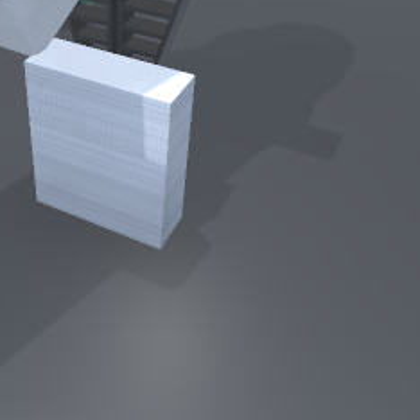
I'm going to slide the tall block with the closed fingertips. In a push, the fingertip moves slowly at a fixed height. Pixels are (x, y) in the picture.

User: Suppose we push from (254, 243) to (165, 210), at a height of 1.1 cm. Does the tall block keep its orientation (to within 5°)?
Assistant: Yes
